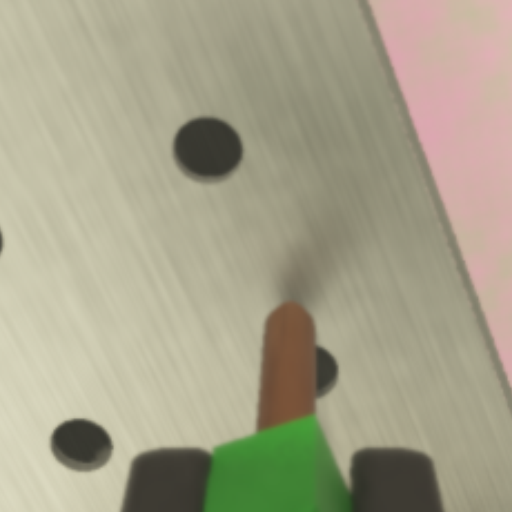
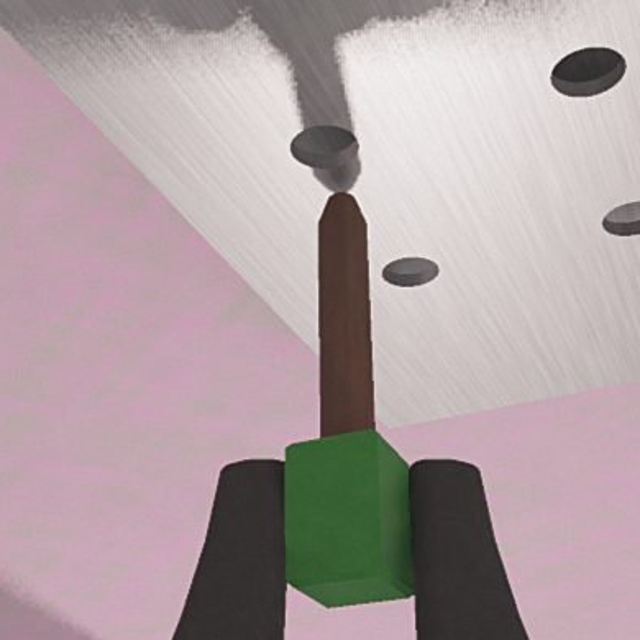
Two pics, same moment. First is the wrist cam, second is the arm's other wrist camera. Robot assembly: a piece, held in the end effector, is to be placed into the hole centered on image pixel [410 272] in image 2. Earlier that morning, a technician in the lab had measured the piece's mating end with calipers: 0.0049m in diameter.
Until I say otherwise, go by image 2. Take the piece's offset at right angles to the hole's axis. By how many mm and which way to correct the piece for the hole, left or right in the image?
7 mm right

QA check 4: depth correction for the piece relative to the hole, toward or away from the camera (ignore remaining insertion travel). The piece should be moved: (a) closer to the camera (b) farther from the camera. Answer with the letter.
b

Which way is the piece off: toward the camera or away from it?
Toward the camera, 16 mm.
